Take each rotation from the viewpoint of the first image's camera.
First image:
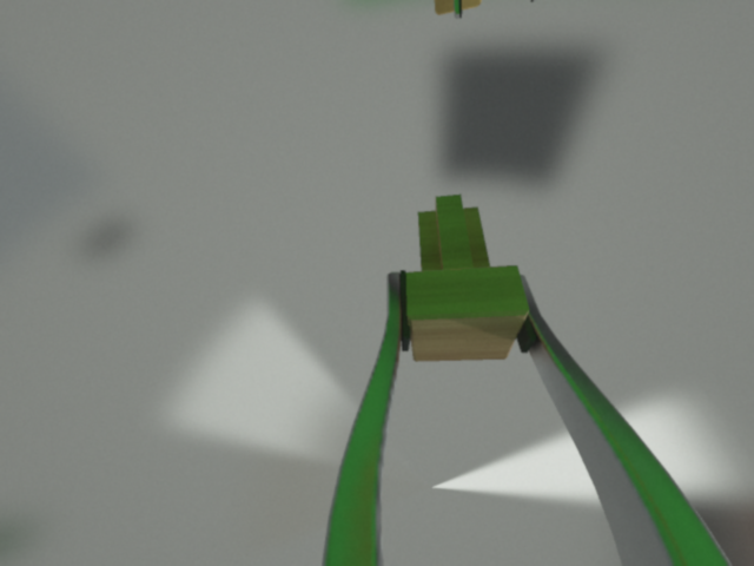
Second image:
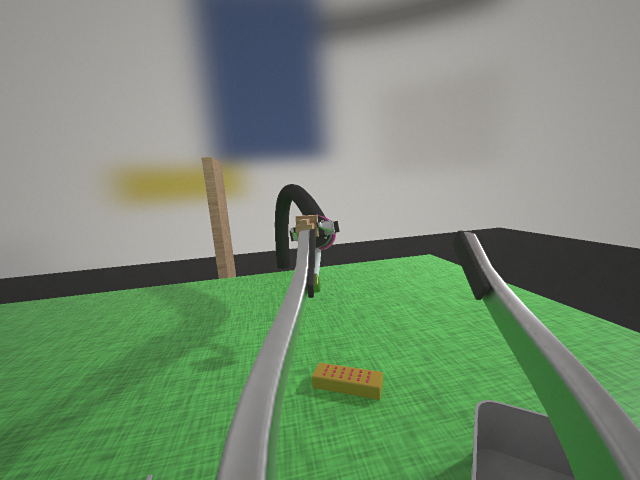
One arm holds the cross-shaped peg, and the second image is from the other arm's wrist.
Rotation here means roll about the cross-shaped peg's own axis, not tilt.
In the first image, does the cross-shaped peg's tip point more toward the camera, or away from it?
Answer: away

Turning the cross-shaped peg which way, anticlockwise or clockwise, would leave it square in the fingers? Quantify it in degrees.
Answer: 8.4° clockwise
